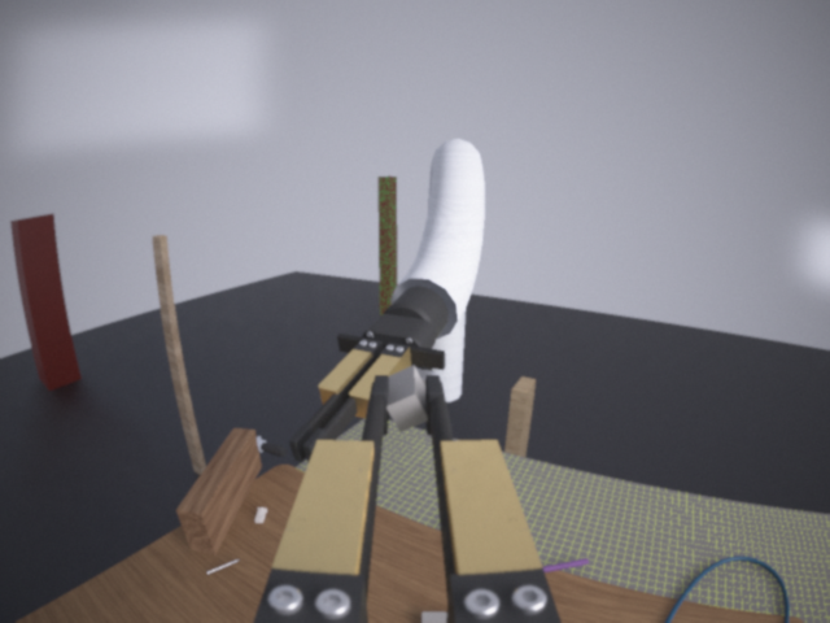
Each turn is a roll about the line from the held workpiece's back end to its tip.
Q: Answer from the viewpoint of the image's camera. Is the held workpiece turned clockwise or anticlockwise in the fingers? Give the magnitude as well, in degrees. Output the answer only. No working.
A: 26° anticlockwise

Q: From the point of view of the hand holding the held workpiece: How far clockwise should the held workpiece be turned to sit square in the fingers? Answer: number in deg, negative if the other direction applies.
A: 26

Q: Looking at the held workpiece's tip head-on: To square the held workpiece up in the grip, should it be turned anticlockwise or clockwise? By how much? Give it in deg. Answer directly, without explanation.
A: 26° anticlockwise
